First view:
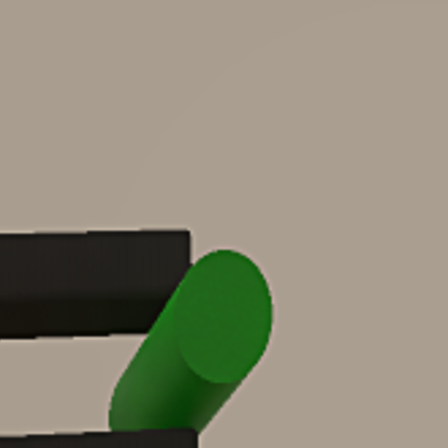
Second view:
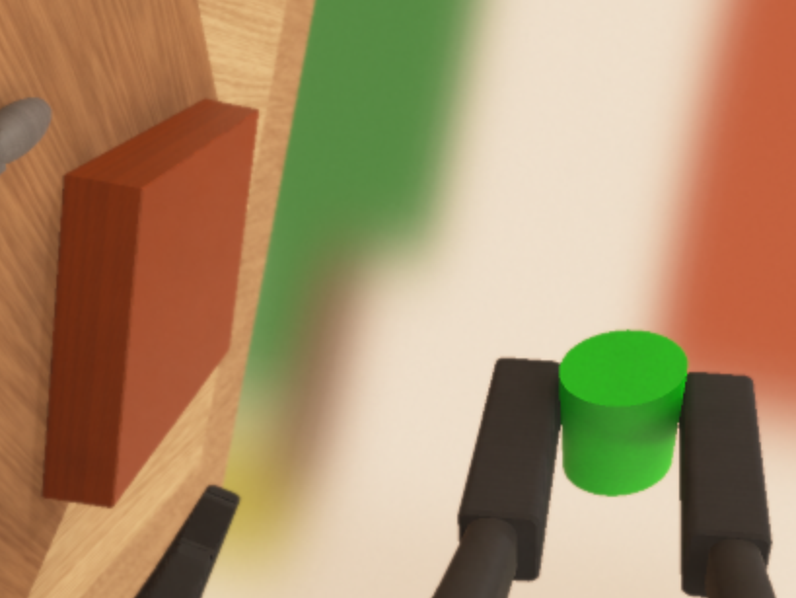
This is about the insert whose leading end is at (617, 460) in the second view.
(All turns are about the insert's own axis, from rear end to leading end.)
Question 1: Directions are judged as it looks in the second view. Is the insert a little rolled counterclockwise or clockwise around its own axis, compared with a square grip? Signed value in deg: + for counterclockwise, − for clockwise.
+12
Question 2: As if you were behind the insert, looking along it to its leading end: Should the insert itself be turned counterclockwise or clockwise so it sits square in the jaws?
clockwise
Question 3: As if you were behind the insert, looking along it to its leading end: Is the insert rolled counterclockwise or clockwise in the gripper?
counterclockwise
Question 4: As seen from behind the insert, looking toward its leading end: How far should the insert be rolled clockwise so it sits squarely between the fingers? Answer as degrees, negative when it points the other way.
+12
